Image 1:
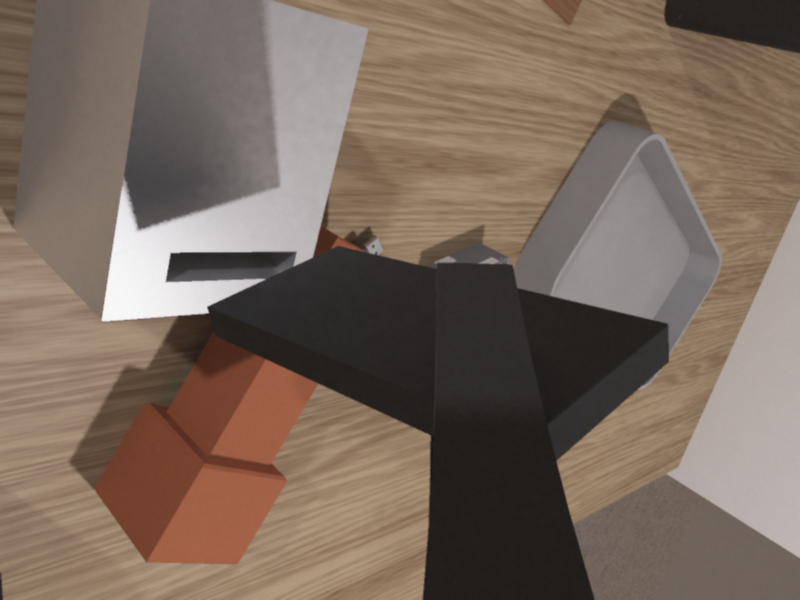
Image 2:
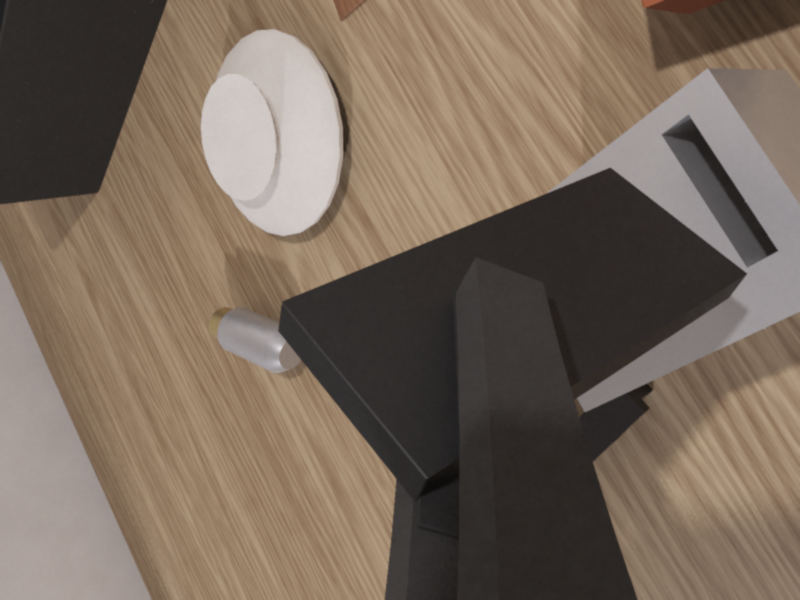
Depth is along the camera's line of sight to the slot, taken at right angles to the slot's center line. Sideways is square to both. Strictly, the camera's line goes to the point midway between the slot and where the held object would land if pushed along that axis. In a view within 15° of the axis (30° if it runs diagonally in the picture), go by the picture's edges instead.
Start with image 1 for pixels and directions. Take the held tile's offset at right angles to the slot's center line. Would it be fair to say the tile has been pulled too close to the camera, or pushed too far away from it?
pulled
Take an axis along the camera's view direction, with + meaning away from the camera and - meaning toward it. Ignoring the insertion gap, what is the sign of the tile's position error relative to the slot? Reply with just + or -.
-
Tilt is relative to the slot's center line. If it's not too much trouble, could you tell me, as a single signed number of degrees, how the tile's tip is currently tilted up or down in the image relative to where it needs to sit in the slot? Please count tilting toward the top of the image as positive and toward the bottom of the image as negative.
-10°
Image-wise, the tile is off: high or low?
High
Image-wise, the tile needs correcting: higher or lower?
Lower
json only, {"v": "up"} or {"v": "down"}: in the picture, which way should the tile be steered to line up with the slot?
{"v": "down"}
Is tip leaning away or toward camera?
away
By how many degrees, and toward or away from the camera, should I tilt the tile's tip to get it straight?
9 degrees, toward the camera.
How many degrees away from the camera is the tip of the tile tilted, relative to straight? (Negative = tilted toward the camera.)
9°
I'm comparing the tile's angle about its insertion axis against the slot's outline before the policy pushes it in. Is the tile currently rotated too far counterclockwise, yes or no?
Yes.
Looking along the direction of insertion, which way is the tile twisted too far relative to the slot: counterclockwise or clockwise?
counterclockwise
